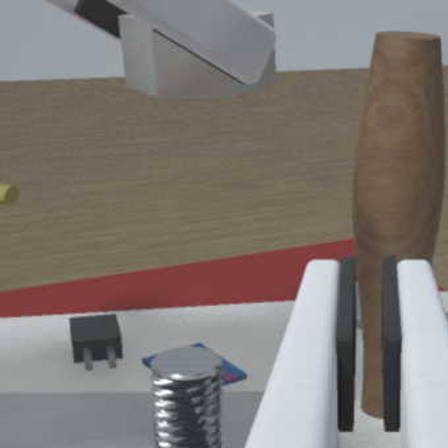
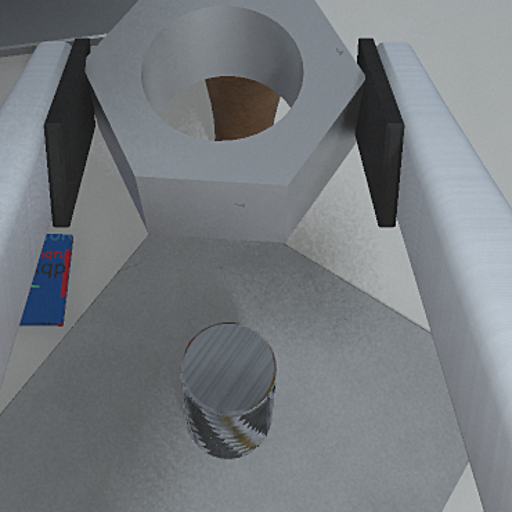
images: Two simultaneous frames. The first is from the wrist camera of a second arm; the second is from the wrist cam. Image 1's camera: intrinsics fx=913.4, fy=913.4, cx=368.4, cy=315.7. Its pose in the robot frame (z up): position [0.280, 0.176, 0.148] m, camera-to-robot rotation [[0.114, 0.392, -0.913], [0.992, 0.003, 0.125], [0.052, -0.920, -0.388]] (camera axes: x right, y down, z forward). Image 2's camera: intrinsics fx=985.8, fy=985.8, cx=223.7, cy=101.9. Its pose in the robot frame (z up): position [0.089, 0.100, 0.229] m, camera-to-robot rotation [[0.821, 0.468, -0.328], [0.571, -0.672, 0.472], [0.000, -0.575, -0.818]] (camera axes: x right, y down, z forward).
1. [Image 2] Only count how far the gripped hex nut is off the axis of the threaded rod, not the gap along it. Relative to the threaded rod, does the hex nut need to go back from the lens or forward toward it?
Forward toward the lens, 7 mm.

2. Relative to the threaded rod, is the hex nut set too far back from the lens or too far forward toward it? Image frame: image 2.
Too far back from the lens, 7 mm.
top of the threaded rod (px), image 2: [228, 366]
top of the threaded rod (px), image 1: [186, 360]
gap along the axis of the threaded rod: 74 mm
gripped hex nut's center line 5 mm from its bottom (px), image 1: [200, 65]
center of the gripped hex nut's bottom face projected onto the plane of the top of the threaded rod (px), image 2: [225, 333]
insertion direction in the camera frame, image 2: [0.00, 0.57, 0.82]

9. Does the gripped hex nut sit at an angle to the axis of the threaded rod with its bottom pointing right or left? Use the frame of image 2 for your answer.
right
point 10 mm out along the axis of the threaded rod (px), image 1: [185, 327]
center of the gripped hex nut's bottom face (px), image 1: [202, 86]
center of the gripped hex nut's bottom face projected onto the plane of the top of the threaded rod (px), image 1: [207, 353]
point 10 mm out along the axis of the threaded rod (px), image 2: [229, 347]
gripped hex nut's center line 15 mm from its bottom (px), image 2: [222, 79]

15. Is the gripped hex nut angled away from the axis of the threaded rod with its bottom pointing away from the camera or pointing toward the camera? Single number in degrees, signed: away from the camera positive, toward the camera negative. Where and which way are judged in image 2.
+3.0

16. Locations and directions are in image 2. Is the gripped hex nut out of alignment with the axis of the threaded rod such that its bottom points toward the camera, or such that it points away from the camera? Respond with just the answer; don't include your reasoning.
away
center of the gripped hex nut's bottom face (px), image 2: [226, 136]

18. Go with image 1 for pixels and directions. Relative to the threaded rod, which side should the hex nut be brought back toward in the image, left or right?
Left

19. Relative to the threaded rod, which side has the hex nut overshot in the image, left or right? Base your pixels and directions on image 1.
Right
